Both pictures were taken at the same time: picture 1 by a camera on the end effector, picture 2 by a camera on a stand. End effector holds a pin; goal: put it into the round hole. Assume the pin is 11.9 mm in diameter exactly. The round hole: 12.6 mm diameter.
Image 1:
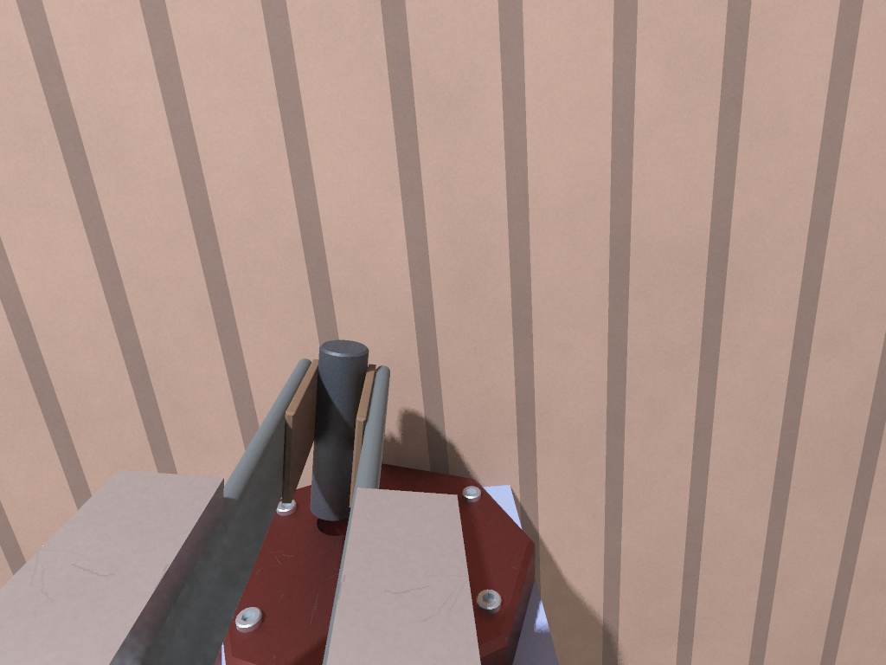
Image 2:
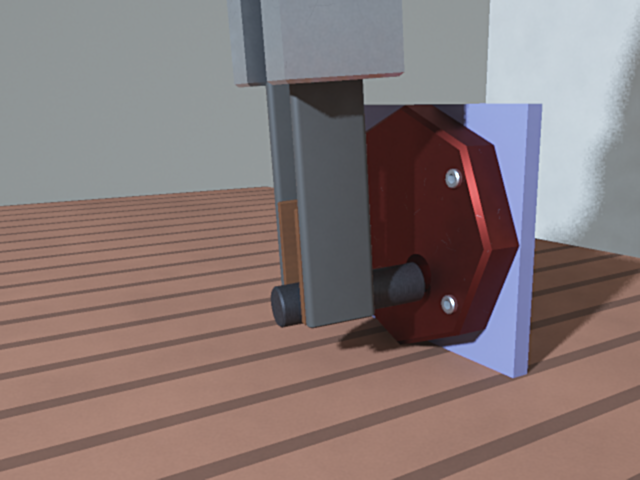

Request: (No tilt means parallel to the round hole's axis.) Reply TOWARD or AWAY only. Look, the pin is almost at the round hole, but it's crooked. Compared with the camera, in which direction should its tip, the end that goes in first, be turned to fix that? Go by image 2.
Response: AWAY
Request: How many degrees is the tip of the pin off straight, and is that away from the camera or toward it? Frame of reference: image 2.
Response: 10°, toward the camera
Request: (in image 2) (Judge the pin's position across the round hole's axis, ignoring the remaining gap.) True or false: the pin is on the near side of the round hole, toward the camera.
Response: True
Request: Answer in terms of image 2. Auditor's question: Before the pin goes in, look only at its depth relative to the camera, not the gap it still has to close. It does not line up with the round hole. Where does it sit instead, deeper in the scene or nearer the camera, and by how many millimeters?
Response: Nearer the camera, 1.5 mm
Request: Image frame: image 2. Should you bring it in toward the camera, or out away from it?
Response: Out away from it
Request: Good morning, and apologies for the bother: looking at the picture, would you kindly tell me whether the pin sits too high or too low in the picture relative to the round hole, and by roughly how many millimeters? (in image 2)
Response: Too low, by 2.2 mm
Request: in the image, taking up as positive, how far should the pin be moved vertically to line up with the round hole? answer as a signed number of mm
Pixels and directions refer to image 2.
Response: +2.2 mm
